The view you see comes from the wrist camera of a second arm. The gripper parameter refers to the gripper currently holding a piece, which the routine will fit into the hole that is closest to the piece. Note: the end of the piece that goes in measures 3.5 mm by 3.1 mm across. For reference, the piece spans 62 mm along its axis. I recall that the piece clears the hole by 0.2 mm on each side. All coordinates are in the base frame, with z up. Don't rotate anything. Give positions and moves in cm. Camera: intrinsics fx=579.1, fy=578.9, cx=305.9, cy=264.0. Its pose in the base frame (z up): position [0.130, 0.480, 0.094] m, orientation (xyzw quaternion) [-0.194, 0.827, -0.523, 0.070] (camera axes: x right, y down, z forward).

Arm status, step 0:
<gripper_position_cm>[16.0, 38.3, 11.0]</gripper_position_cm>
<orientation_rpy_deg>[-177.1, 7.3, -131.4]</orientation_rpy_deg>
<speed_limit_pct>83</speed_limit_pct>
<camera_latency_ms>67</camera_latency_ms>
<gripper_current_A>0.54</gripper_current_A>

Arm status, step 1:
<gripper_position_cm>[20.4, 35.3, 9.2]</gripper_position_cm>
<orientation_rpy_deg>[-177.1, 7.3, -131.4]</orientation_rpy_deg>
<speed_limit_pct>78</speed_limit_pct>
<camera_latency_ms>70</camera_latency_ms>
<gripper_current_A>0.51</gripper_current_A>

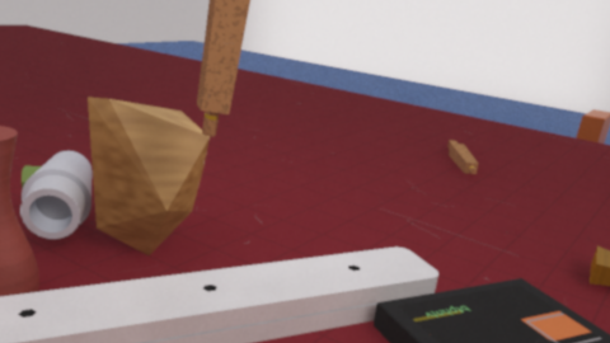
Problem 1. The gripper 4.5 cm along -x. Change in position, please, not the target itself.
[-4.5, 0.0, 0.0]

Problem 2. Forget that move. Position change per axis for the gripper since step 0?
[4.4, -3.0, -1.8]

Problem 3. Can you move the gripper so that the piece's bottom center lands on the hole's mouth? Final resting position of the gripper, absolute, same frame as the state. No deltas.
[20.3, 35.3, 4.8]
